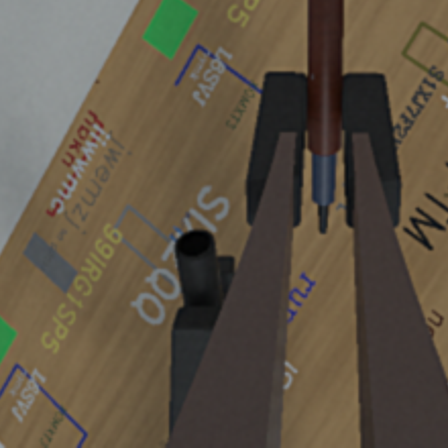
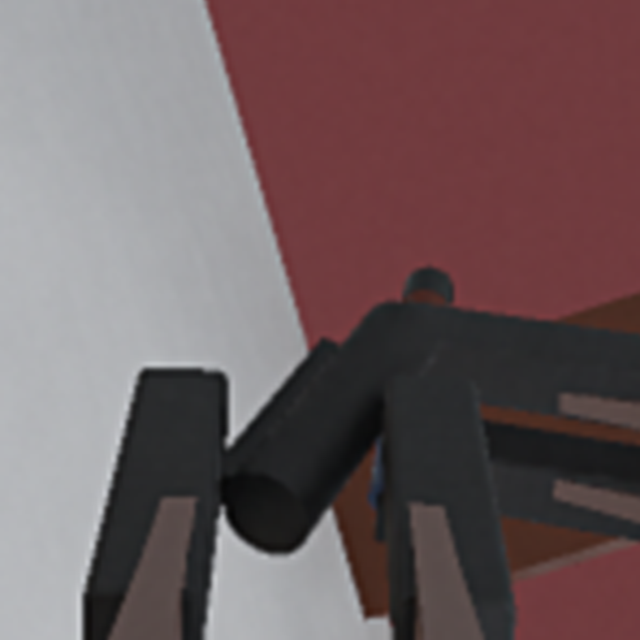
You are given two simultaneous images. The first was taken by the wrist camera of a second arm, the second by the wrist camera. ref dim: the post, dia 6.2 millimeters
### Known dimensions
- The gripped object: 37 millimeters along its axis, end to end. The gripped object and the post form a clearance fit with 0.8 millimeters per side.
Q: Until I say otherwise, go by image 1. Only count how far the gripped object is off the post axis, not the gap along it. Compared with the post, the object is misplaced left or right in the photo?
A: Left
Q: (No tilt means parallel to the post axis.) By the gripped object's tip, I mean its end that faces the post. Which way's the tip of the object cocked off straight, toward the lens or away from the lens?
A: Toward
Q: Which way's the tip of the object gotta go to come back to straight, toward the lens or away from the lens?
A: Away
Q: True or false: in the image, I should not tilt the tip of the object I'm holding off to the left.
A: True
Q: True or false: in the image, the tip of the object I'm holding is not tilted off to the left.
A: False
